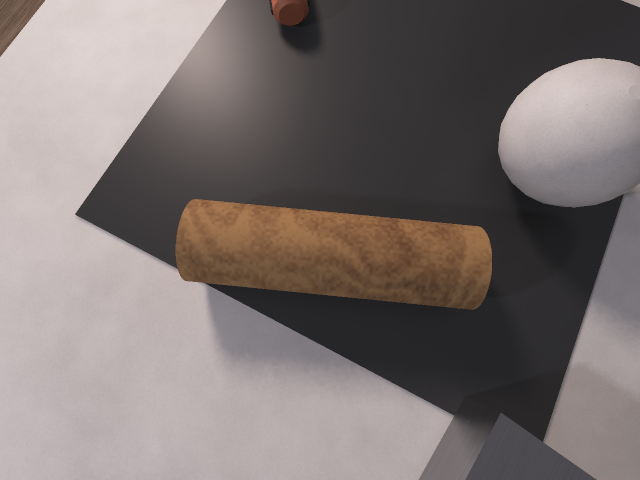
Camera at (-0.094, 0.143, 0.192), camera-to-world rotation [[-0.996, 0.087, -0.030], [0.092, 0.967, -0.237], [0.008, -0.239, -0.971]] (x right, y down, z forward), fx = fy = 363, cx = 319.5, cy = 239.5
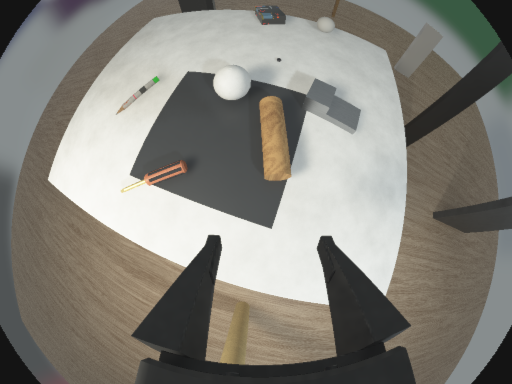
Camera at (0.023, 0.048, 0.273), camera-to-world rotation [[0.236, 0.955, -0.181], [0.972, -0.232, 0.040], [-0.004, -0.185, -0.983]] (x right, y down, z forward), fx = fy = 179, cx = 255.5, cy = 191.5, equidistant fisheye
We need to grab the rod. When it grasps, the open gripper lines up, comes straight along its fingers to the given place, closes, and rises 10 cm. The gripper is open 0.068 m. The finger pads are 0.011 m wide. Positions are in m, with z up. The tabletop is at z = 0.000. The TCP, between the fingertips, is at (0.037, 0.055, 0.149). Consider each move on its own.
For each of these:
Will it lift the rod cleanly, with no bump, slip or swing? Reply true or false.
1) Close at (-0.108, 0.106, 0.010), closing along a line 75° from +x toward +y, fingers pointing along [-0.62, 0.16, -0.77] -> true
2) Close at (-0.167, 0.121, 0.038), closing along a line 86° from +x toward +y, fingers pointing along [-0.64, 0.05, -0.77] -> false
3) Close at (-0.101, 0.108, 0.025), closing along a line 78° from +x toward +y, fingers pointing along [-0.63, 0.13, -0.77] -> true
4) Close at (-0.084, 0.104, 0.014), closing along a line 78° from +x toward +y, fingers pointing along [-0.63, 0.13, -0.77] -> true
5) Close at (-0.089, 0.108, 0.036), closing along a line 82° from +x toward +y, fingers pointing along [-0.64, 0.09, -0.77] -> false
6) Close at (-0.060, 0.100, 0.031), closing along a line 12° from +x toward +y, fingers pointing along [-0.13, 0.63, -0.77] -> false
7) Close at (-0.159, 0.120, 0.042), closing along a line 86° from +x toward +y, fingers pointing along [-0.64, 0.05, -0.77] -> false
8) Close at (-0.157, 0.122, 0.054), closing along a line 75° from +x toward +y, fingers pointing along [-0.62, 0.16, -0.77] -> false
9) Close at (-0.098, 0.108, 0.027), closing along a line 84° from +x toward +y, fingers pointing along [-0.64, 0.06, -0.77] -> true
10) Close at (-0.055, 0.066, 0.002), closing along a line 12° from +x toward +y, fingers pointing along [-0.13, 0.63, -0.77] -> false
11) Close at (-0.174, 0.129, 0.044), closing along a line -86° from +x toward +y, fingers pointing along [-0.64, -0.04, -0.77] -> false
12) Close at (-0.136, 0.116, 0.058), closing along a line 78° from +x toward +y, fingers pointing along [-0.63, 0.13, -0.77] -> false
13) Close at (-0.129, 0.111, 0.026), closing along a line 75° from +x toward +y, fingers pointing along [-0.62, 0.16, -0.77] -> true
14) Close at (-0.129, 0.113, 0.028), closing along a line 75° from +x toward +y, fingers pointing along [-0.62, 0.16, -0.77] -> true
